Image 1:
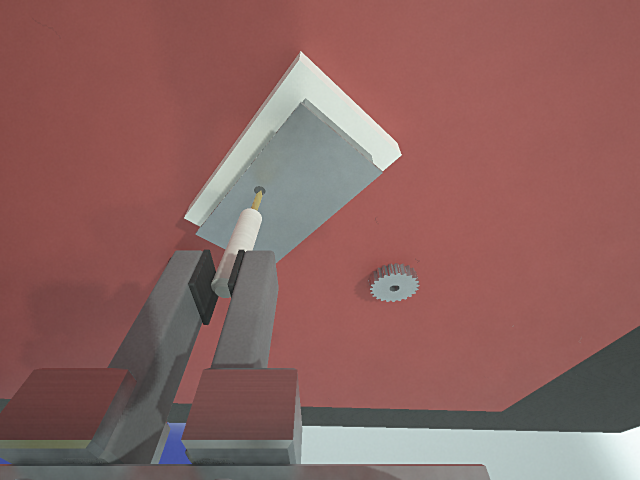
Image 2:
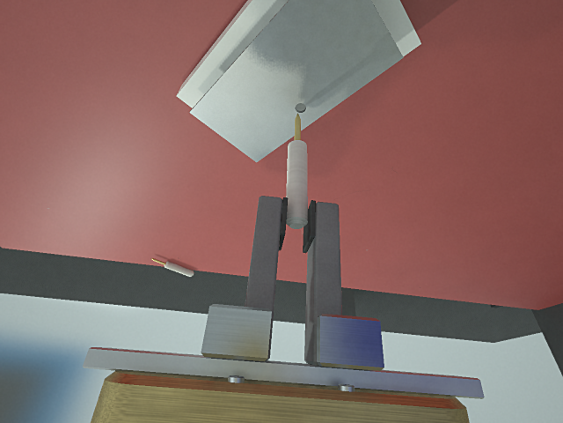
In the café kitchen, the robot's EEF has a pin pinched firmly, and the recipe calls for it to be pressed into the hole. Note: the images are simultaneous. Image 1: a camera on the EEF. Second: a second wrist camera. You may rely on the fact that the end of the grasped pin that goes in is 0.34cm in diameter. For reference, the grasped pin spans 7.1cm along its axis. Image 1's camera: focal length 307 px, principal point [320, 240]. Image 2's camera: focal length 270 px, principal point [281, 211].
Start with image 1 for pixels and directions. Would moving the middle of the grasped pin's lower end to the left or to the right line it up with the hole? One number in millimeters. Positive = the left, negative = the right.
1
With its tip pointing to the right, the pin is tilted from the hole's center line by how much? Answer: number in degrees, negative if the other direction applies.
4
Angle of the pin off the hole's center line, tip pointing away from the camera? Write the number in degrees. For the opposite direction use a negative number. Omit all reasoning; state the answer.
6
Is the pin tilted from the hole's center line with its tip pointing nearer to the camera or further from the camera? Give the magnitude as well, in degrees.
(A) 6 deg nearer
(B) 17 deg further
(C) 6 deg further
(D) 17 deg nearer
C
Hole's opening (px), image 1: [259, 190]
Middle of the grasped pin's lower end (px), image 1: [260, 190]
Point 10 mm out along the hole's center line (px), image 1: [256, 202]
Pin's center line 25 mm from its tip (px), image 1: [251, 217]
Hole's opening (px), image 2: [300, 108]
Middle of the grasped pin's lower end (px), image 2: [297, 113]
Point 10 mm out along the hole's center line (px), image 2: [300, 118]
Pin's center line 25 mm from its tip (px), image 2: [297, 147]
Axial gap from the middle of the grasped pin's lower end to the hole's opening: 3 mm
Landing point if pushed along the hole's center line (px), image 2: [297, 110]
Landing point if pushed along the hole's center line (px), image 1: [261, 188]
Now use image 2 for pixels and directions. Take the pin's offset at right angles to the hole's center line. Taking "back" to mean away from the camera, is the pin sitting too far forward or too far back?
too far back
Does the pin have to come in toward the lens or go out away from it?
in
